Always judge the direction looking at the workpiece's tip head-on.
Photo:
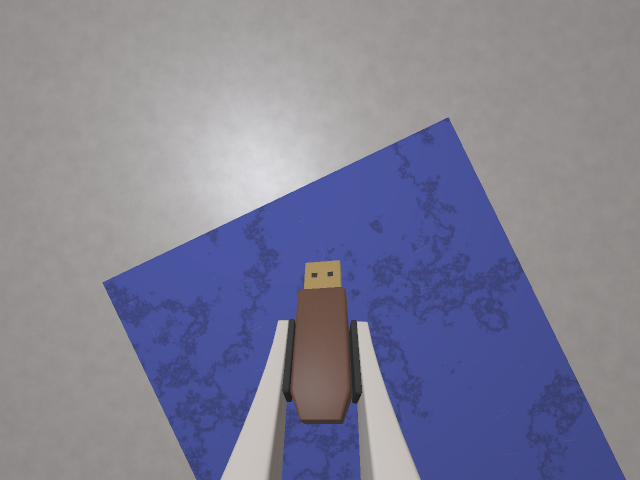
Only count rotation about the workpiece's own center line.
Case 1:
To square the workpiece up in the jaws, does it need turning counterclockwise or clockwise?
counterclockwise
